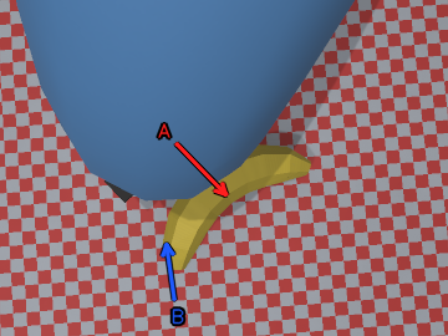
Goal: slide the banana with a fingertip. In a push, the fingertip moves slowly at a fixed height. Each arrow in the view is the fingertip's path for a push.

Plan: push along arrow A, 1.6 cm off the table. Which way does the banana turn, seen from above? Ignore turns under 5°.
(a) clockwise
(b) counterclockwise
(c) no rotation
c
